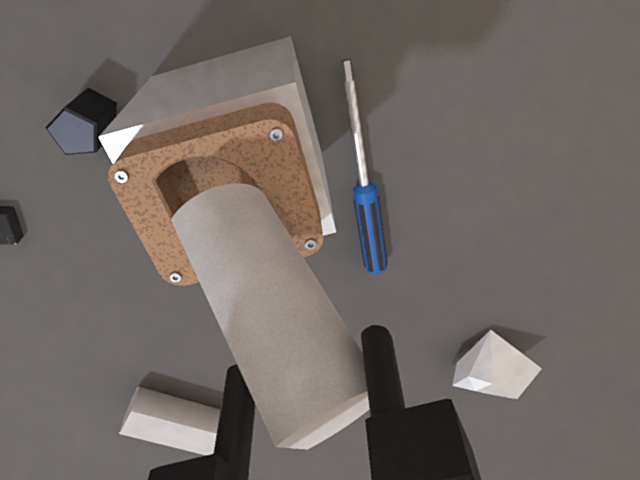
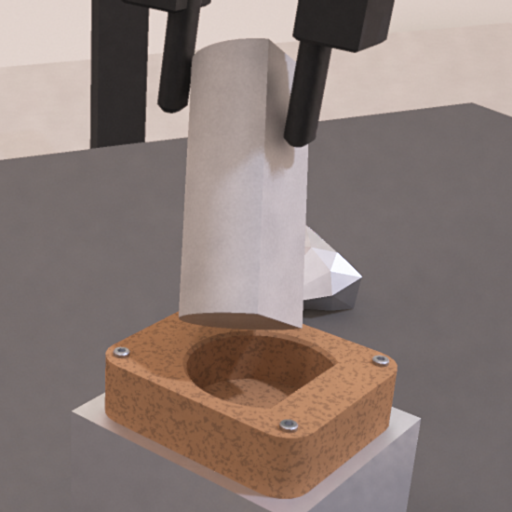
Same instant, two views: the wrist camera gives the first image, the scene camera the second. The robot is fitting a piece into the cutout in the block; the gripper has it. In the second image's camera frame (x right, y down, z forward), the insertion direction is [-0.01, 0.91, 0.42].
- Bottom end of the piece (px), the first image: [218, 222]
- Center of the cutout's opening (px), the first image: [206, 211]
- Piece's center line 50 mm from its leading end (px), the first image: [287, 353]
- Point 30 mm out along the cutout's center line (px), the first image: [193, 262]
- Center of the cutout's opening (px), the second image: [262, 367]
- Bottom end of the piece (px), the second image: [245, 321]
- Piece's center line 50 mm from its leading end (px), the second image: [253, 139]
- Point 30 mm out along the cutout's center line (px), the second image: [271, 263]
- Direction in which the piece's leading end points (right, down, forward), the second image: [-0.06, 0.99, -0.16]
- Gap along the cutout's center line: 11.6 mm
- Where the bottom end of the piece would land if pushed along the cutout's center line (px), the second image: [242, 360]
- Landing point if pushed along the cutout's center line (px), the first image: [222, 205]

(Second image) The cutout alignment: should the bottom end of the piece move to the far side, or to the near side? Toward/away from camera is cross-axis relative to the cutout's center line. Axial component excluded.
Near side

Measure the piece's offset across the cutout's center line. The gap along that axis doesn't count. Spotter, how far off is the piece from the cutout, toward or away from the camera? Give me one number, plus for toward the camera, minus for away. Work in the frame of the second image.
-2.8 mm

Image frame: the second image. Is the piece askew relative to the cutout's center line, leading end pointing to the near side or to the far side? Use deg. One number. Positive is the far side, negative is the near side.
-34

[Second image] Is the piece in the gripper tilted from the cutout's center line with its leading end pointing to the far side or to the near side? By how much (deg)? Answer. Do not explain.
Near side, 34°

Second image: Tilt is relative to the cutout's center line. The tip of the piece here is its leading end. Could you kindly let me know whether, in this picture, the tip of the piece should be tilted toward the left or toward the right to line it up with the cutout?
The tip should be tilted toward the left.

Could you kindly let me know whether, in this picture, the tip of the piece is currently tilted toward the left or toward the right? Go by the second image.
The tip is tilted toward the right.

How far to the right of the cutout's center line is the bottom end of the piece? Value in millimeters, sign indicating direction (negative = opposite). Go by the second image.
-5.4

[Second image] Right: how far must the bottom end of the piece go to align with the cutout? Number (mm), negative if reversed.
5.4

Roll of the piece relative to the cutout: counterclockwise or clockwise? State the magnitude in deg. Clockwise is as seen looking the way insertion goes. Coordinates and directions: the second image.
Counterclockwise, 8°
